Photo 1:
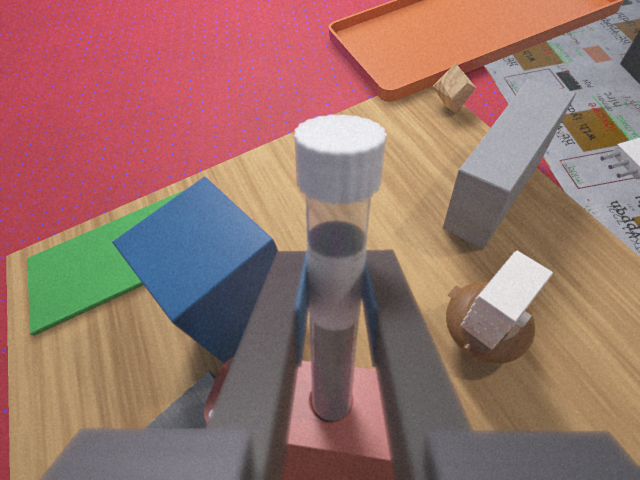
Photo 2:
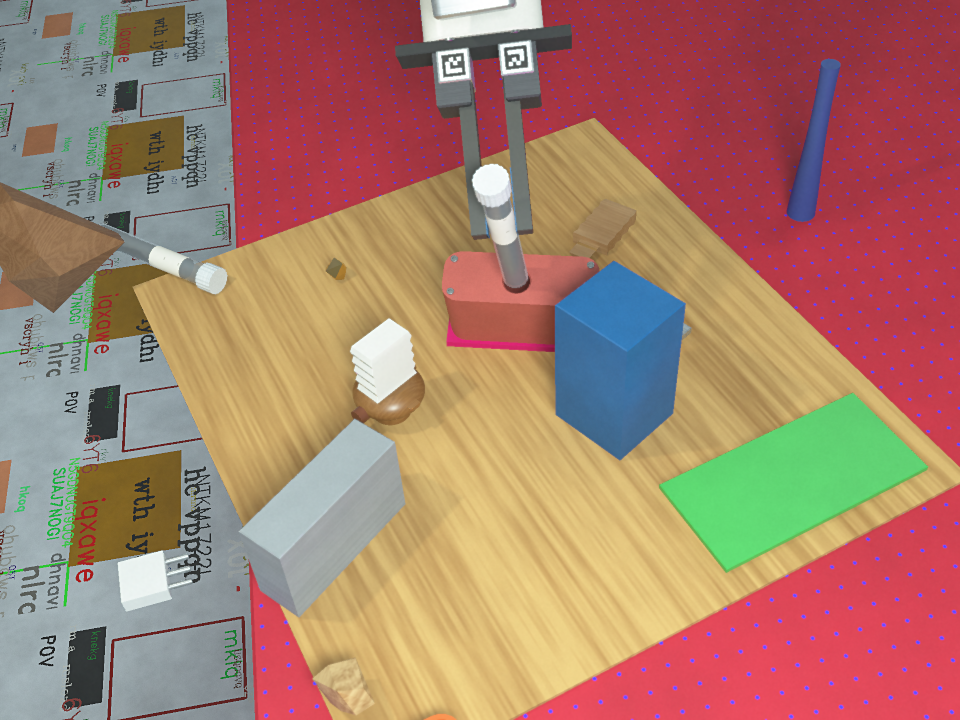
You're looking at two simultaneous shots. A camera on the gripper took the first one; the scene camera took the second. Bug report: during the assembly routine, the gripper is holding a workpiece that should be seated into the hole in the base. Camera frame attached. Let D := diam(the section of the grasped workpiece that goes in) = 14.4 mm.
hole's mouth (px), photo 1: x=330, y=399
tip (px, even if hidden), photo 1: x=331, y=402
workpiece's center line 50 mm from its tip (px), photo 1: x=334, y=313
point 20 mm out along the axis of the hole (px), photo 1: x=328, y=370
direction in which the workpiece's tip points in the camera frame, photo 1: [0.00, 0.78, 0.63]
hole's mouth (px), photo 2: x=516, y=280
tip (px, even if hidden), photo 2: x=515, y=277
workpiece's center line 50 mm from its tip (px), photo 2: x=504, y=234
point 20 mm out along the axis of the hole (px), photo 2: x=514, y=263
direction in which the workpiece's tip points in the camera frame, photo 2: [0.15, 0.39, 0.91]
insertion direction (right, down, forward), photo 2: [0.09, 0.41, 0.91]
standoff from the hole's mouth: 1.0 mm
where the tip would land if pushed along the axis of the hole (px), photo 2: x=515, y=278
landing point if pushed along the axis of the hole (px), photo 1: x=331, y=403

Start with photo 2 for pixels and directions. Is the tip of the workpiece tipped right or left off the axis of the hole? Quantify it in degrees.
right, 4°

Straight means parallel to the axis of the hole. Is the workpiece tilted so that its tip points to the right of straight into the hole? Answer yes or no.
yes

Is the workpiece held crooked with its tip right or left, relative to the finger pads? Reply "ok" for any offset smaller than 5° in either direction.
ok

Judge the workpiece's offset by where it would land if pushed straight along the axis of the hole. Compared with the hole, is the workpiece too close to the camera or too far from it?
Too far

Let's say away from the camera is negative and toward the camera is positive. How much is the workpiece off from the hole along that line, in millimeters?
-1.7 mm

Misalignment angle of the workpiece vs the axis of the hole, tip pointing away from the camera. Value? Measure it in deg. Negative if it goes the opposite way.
1

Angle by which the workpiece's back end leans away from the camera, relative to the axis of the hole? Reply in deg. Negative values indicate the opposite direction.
-1

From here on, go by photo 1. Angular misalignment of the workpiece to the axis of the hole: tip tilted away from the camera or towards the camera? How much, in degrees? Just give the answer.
towards, 1°
